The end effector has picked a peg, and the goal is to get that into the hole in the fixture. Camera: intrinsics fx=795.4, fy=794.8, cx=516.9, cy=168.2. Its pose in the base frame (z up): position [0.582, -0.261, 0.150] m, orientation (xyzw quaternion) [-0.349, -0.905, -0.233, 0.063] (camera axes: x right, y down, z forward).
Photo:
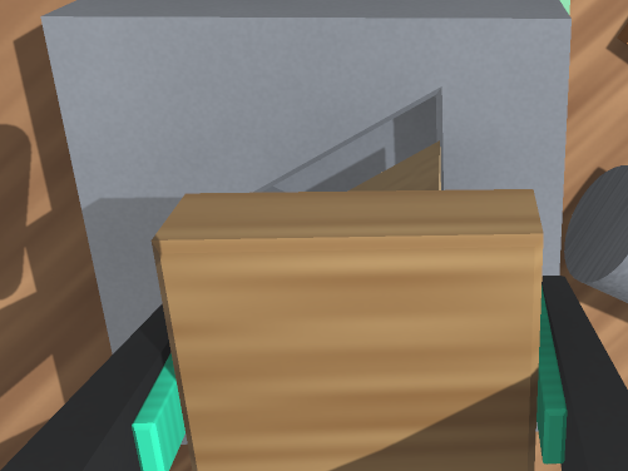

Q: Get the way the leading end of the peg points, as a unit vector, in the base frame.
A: [-0.16, 0.13, -0.98]

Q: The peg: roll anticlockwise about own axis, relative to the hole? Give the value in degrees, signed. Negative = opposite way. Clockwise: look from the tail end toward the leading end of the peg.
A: 0

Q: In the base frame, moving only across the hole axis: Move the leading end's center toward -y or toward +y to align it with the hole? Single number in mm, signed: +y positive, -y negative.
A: -3.9

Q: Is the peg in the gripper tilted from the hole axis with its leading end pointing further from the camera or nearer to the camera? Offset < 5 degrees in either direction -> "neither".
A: neither

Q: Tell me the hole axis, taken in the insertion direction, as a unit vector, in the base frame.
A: [-0.16, 0.13, -0.98]

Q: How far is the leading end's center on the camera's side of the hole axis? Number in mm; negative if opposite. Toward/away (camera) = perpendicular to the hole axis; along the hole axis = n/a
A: -2.3

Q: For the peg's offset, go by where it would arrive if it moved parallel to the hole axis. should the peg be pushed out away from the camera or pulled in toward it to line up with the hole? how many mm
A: pulled in toward the camera, 2.3 mm
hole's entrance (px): (372, 205)
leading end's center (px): (388, 226)
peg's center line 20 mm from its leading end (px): (377, 292)
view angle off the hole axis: 26 degrees
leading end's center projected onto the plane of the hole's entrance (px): (389, 221)
